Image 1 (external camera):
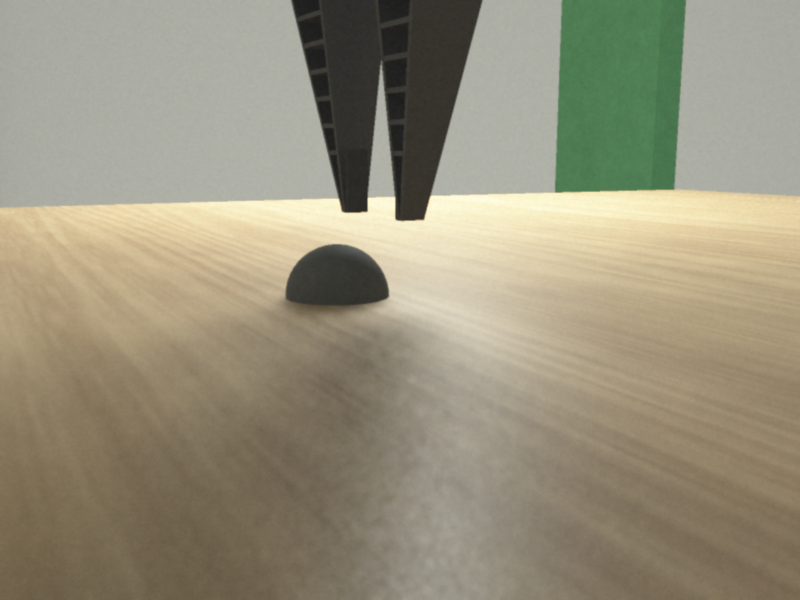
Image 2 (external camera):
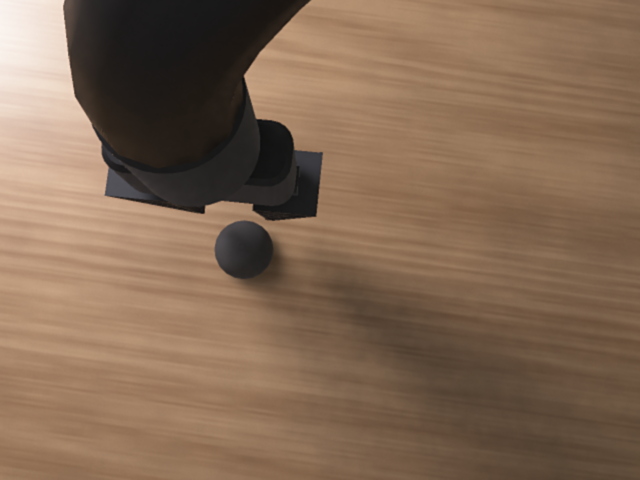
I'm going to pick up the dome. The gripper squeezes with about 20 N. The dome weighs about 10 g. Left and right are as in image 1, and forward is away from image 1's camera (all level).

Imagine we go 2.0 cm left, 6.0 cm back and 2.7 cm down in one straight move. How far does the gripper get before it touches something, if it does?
About 2.9 cm
